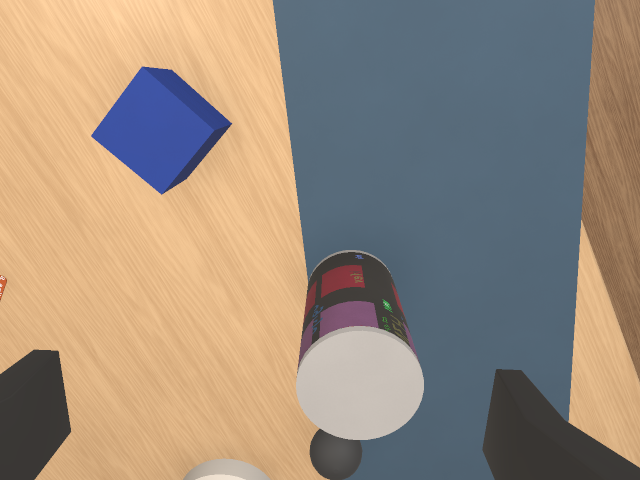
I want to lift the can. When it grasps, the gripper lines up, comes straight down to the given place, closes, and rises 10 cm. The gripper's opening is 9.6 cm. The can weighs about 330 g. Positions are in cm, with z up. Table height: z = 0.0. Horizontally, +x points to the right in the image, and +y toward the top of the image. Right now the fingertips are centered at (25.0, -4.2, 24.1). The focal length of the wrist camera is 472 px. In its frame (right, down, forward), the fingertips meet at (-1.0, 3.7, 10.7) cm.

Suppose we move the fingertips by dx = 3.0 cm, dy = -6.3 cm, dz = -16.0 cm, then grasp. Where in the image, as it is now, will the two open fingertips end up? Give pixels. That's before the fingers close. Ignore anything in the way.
(279, 317) and (442, 324)

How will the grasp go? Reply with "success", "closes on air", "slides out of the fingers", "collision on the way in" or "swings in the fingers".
success

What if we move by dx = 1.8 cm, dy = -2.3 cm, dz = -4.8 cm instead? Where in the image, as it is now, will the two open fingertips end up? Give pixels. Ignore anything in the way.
(205, 364) and (489, 376)

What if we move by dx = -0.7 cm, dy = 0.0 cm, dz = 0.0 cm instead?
(34, 392) and (457, 410)

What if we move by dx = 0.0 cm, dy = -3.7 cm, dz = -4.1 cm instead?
(149, 412) and (437, 425)
